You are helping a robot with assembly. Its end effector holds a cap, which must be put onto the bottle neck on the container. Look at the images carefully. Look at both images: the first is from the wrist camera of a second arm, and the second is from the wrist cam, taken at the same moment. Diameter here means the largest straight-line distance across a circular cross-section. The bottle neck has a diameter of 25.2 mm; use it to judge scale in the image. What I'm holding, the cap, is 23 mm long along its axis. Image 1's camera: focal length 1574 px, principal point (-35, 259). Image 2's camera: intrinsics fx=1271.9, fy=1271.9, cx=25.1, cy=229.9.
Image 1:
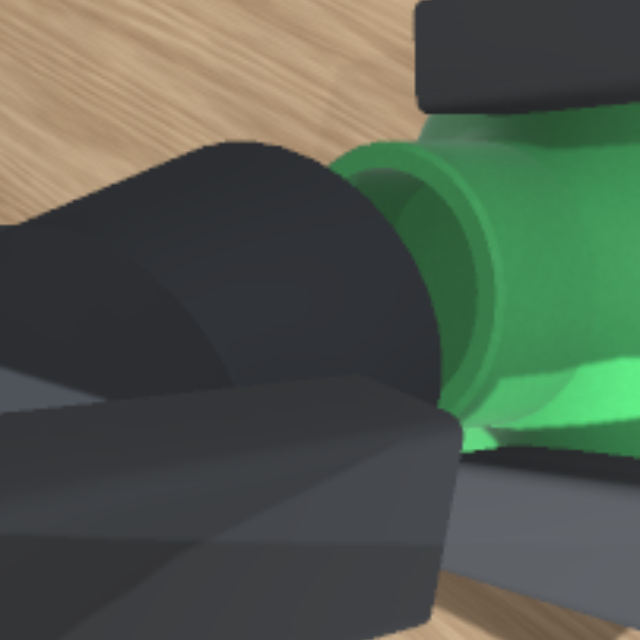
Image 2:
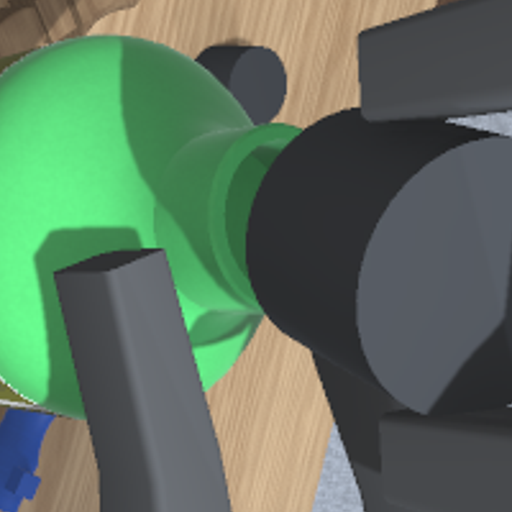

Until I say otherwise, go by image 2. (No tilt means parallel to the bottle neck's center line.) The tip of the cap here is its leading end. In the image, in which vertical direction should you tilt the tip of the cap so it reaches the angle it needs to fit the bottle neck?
Down
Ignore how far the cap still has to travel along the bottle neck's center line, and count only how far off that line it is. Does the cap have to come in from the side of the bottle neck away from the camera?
No
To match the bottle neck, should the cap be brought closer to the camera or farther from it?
Farther
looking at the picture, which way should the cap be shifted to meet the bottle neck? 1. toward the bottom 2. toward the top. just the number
2
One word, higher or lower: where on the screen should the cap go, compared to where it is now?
higher
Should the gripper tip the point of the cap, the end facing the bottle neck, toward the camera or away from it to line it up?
Toward the camera
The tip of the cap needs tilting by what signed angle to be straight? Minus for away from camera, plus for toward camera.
+12°
